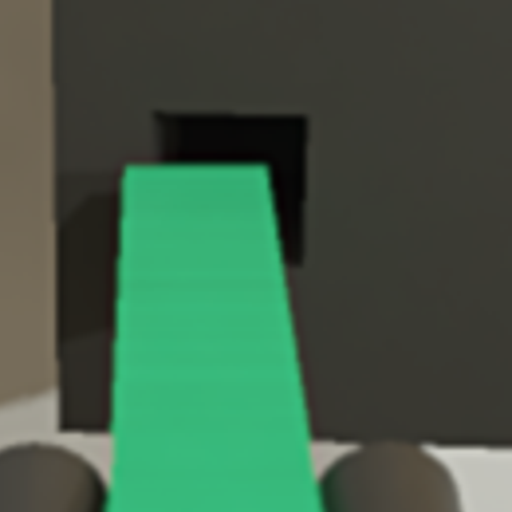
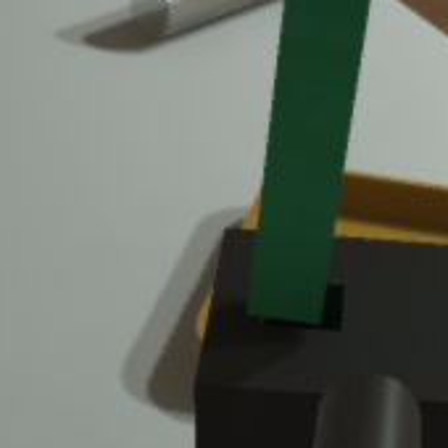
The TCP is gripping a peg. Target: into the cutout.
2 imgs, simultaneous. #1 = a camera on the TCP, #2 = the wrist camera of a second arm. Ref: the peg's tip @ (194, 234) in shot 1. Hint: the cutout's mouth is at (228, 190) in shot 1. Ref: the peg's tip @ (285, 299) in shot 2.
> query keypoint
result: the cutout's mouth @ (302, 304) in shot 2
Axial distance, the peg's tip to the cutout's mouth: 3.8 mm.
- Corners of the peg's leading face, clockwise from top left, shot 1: (125, 167), (265, 167), (262, 300), (126, 300)
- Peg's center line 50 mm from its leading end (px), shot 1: (203, 408)
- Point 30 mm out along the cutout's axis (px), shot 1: (208, 279)
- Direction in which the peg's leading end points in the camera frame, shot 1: [0.00, -0.42, 0.91]
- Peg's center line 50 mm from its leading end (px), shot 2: (316, 73)
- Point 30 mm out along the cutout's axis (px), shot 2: (307, 176)
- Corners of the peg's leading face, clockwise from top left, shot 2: (252, 273), (323, 283), (319, 325), (246, 314)
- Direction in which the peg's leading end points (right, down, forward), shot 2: [-0.18, 0.75, 0.63]
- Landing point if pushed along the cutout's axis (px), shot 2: (285, 314)
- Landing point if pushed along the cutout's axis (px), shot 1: (197, 223)

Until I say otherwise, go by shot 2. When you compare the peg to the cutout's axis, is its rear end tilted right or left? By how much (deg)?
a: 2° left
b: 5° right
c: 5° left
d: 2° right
b

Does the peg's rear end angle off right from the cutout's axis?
Yes

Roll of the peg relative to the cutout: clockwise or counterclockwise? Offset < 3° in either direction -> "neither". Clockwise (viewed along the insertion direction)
neither

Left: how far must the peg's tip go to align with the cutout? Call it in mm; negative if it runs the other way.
-3.4

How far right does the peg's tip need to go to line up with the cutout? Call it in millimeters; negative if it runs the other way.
3.4

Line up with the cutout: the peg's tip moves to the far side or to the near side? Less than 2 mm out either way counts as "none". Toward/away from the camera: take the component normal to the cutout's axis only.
Far side

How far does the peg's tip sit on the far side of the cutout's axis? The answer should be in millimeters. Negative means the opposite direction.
-3.6
